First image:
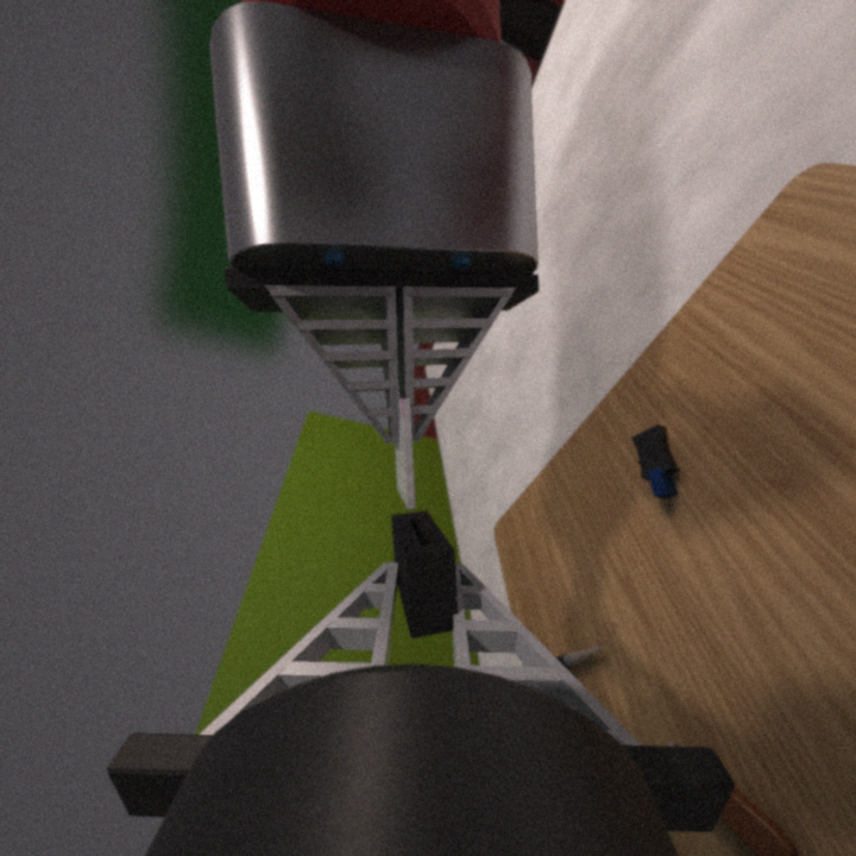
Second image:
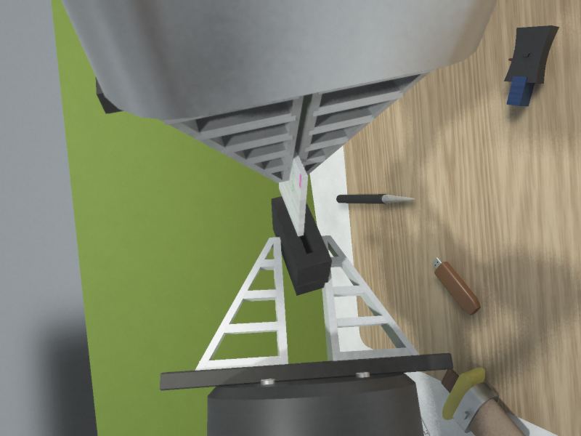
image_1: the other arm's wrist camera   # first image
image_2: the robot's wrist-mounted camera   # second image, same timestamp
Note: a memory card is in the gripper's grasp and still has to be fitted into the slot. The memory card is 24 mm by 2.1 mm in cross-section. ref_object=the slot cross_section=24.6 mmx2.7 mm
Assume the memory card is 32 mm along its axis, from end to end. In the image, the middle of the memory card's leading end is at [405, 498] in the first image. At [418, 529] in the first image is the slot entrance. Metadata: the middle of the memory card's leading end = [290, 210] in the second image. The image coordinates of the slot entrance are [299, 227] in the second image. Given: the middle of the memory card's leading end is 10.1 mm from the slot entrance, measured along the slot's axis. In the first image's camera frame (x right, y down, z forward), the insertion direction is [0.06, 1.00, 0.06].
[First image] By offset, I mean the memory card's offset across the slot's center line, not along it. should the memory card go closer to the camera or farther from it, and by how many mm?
closer to the camera, 1.2 mm
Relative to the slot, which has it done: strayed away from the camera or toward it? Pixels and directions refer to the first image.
away
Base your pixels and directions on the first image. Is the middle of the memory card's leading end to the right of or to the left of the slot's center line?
Left
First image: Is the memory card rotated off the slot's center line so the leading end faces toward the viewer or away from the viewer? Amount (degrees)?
0°
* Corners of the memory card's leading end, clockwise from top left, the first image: [397, 489], [403, 488], [415, 508], [408, 509]
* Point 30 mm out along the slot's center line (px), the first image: [413, 436]
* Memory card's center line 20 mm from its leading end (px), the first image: [402, 436]
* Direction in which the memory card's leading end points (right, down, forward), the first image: [0.04, 1.00, 0.06]
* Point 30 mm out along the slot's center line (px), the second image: [302, 176]
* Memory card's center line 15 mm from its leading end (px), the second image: [291, 184]
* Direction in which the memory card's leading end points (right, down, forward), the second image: [-0.02, 0.59, 0.81]
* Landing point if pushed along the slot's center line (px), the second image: [290, 226]
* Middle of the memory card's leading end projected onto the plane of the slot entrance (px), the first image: [407, 528]
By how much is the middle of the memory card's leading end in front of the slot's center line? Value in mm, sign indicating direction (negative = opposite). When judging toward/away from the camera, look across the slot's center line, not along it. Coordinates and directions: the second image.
-0.5
